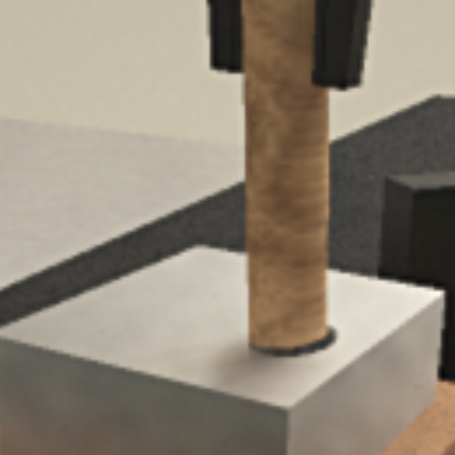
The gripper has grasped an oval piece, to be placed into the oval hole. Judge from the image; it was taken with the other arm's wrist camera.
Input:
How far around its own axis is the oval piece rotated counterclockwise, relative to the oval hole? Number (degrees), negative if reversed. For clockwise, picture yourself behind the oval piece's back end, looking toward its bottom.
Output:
-16

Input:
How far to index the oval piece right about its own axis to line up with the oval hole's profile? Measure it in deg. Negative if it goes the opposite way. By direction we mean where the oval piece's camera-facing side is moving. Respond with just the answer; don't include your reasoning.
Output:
16

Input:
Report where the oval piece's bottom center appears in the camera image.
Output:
(288, 337)

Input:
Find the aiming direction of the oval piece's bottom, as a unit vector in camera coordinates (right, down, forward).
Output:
[-0.01, 0.92, 0.39]

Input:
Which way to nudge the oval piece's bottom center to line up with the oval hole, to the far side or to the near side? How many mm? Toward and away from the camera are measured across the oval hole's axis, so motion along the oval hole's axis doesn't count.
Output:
Hard to tell from this view: somewhere between 6.0 mm to the near side and 4.0 mm to the far side. I'd look again from closer, or from another side.

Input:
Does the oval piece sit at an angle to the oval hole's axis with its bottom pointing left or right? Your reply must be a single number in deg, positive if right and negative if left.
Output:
1

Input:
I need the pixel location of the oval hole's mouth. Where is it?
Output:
(293, 337)

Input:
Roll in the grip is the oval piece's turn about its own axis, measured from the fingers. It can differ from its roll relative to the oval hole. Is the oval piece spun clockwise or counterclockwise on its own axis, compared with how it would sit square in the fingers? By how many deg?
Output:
17° clockwise

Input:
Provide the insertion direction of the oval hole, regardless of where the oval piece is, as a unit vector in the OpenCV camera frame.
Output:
[-0.04, 0.90, 0.44]

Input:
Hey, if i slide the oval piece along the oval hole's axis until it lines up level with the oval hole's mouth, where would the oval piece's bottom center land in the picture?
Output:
(288, 340)
